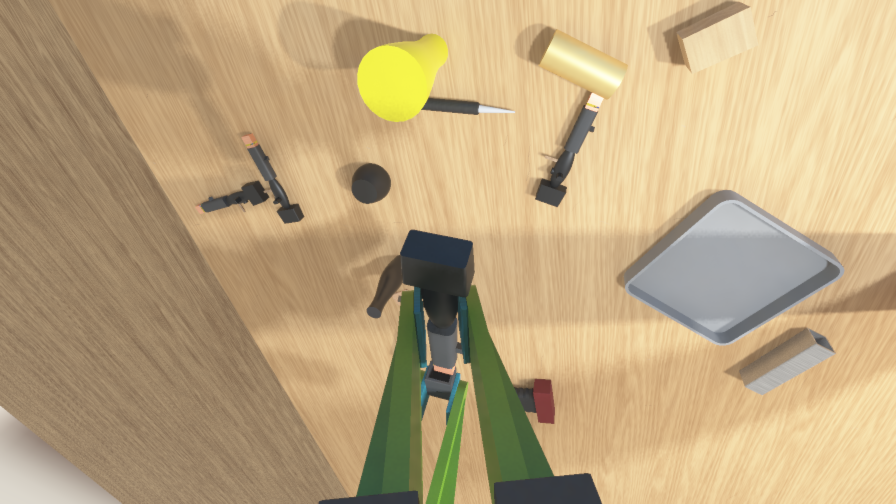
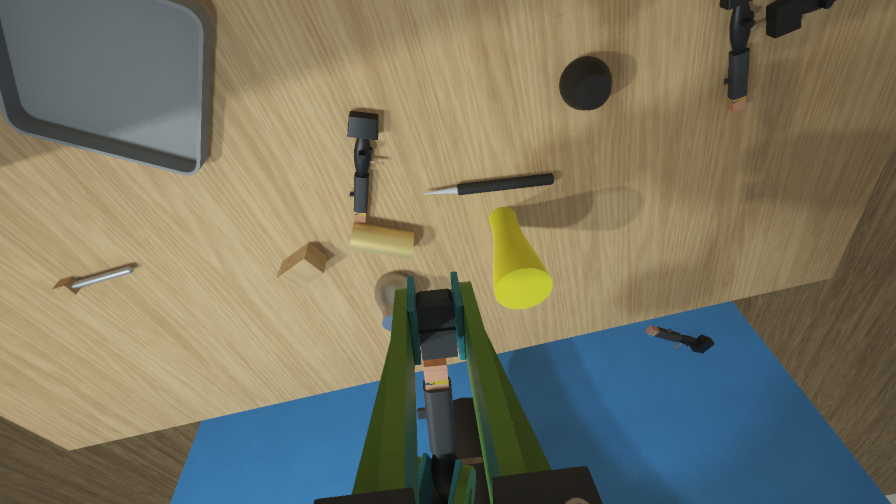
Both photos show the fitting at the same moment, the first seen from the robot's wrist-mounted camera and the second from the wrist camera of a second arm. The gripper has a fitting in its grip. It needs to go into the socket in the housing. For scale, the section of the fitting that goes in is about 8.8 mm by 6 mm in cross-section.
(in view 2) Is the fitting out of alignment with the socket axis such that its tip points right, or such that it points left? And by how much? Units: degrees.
0 degrees
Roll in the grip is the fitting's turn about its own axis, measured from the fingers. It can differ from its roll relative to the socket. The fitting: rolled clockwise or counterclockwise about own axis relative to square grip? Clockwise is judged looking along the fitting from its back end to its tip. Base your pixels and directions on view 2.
clockwise
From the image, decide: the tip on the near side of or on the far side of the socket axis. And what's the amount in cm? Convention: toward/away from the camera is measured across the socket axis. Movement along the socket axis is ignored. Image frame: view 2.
0.1 cm to the far side
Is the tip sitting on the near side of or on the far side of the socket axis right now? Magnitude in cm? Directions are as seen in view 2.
0.1 cm to the far side
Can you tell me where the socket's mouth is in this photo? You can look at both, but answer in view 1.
[440, 372]
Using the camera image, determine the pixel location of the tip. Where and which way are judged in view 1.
[445, 367]
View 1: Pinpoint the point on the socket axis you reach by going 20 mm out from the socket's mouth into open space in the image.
[438, 355]
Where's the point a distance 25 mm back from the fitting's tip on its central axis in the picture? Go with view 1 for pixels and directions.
[443, 344]
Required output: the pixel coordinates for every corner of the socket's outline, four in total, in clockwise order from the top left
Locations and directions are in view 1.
[432, 363], [452, 368], [448, 382], [428, 377]
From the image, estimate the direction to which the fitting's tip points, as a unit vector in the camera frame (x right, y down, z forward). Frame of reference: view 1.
[0.02, 0.60, 0.80]
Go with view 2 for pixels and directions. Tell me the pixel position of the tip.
[434, 361]
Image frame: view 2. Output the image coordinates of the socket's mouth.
[439, 350]
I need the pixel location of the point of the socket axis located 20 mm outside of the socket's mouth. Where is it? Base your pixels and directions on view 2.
[443, 392]
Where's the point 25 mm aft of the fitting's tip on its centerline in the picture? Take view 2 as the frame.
[439, 410]
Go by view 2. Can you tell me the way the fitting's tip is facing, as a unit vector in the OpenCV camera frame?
[-0.07, -0.91, -0.42]
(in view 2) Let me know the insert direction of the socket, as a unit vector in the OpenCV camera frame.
[-0.07, -0.91, -0.42]
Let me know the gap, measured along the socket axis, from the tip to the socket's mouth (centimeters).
0.6
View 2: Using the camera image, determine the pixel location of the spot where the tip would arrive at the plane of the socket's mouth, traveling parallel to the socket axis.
[433, 349]
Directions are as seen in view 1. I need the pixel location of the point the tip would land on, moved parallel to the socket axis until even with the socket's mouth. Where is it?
[445, 371]
